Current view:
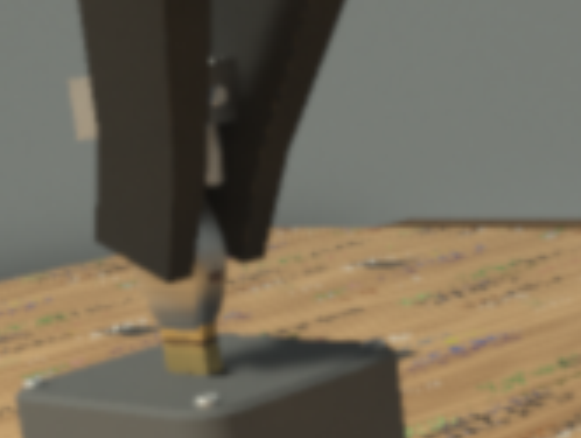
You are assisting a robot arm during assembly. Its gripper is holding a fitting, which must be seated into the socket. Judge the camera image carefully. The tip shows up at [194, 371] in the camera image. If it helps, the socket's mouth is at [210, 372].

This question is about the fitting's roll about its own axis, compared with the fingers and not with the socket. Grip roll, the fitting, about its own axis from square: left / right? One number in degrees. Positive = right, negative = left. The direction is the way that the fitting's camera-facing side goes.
0
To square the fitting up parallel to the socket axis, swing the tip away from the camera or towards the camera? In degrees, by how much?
0°
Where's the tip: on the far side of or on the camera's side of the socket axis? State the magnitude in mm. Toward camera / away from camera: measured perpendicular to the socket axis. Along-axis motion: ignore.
Hard to tell from this view: somewhere between 0 mm and 14 mm to the far side. I'd look again from closer, or from another side.
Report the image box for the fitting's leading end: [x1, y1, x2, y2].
[168, 367, 221, 375]
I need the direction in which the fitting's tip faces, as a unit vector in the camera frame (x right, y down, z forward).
[0.13, 0.97, 0.22]
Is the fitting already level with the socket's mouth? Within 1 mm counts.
yes
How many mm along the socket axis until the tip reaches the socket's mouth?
0 mm
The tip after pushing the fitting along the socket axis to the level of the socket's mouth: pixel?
[194, 371]
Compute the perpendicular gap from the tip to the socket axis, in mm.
4
